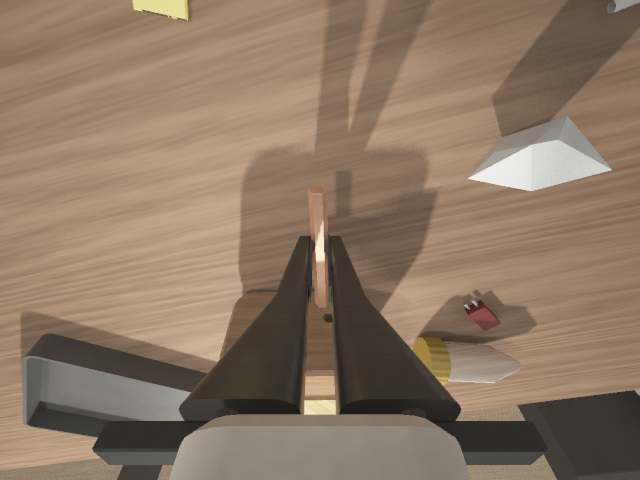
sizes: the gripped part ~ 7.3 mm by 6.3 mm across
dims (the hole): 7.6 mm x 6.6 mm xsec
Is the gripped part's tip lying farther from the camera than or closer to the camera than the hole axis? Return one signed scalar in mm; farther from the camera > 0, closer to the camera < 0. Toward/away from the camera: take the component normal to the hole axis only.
-0.2

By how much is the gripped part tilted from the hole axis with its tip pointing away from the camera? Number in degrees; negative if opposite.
0

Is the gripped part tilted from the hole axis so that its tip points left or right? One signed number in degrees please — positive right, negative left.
2
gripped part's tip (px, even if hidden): (322, 303)
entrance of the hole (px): (329, 317)
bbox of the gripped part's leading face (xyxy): [316, 298, 328, 307]
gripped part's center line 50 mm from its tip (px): (318, 220)
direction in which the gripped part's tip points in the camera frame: [0.03, 0.80, 0.60]
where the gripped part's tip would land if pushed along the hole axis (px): (322, 317)
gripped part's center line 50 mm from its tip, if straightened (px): (322, 220)
